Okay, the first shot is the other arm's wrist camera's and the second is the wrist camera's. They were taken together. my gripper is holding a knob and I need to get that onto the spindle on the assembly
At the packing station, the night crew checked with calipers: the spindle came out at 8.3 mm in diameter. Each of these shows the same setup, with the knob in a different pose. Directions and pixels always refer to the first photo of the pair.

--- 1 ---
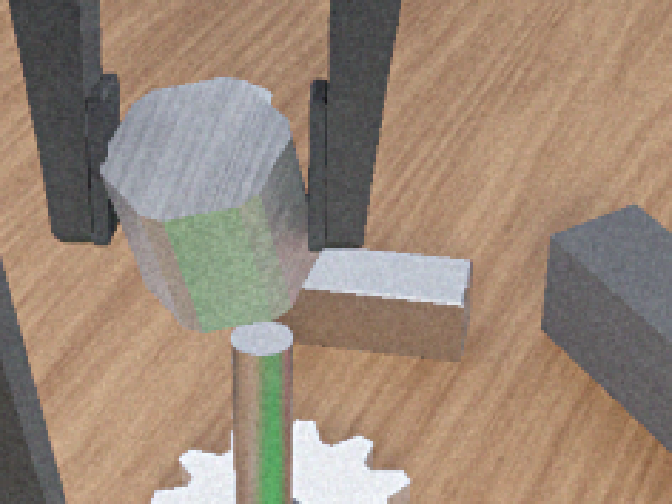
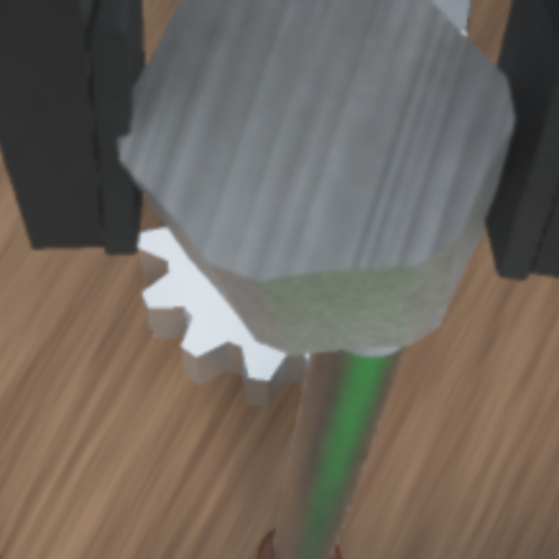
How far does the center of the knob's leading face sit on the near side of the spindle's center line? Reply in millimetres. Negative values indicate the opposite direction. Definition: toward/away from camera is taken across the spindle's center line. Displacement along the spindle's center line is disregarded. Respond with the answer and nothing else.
-2
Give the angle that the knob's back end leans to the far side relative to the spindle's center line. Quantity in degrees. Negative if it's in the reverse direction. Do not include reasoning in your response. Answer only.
-19
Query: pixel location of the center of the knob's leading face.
[232, 263]

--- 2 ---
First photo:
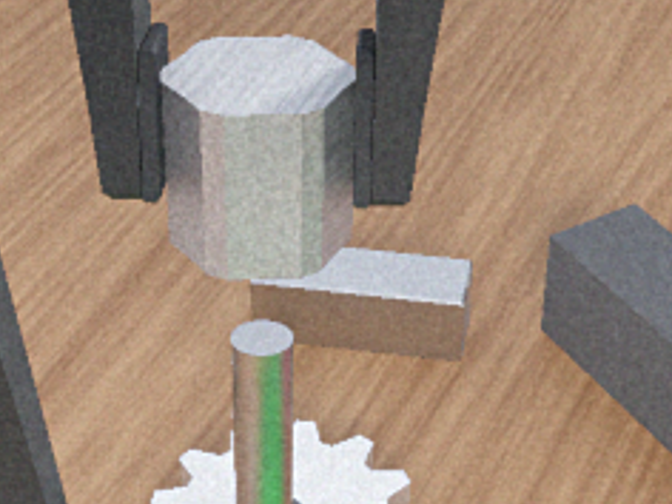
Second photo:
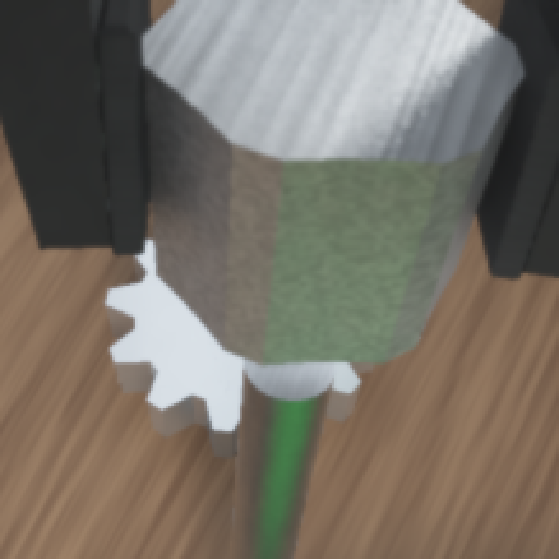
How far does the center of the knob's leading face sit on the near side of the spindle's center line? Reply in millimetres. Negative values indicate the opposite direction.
0
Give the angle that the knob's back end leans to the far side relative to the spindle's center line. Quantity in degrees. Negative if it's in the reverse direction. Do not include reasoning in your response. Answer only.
0
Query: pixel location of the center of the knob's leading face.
[260, 236]

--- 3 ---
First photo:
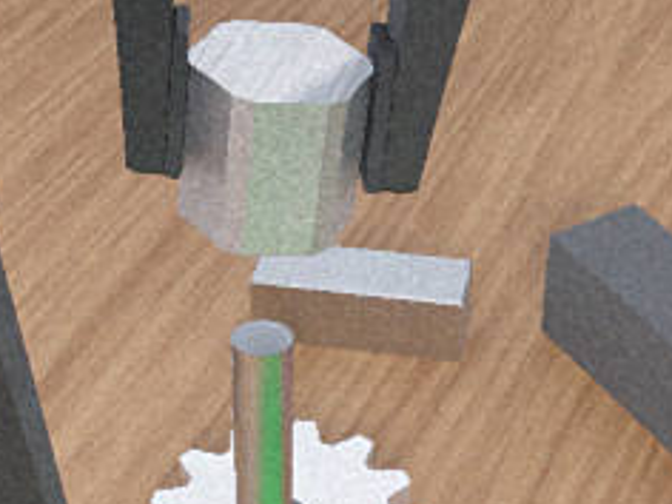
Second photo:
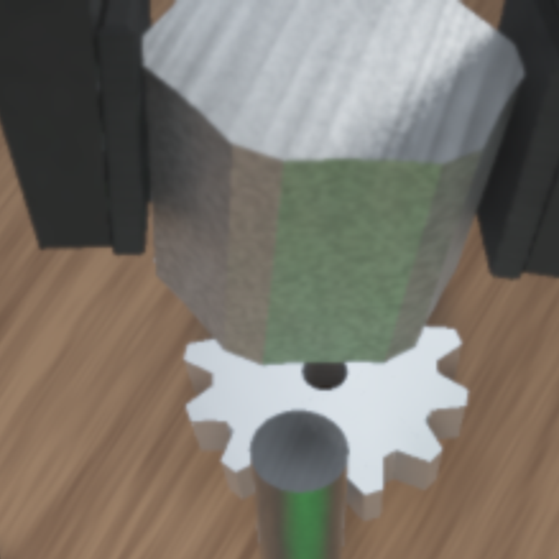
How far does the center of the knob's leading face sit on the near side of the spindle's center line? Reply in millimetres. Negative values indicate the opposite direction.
-10
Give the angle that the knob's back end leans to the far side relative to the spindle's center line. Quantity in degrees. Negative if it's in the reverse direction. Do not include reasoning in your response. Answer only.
-2
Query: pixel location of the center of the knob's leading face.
[265, 212]

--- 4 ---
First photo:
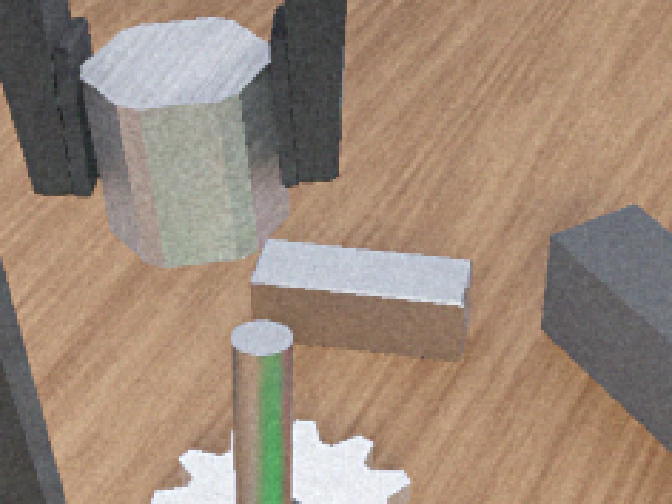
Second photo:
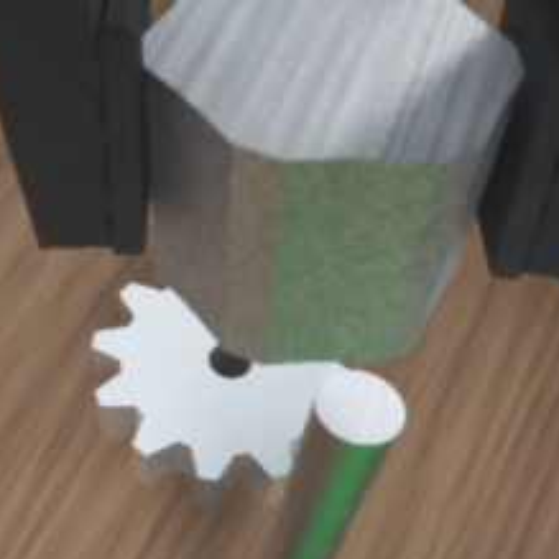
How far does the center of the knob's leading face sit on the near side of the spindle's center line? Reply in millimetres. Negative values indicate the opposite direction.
-3
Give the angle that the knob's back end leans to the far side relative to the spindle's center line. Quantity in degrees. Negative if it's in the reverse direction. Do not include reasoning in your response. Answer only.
-3
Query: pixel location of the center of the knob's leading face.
[200, 218]

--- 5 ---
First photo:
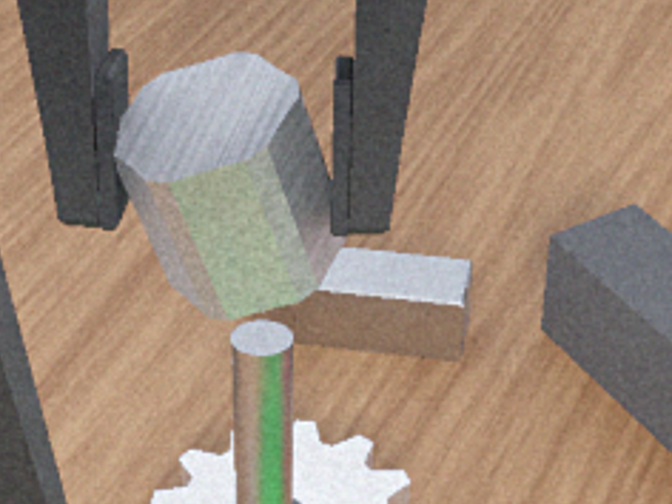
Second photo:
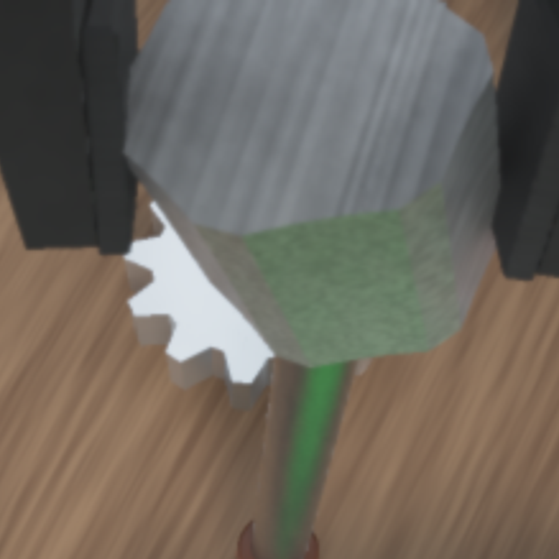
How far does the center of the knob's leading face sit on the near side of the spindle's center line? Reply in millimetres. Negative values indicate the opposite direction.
5
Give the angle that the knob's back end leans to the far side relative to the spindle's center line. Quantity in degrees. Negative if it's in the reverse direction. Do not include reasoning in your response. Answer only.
-9
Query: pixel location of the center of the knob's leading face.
[258, 256]
